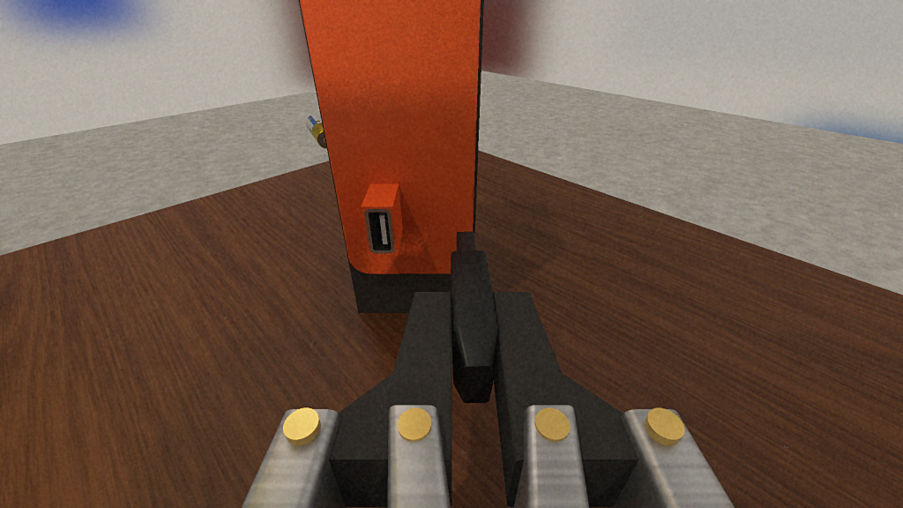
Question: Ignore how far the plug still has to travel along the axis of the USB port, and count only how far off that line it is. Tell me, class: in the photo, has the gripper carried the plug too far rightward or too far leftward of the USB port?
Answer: It has carried it too far rightward.

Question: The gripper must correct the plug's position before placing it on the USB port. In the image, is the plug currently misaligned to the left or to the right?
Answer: To the right

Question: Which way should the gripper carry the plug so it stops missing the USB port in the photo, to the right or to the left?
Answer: It should carry it to the left.
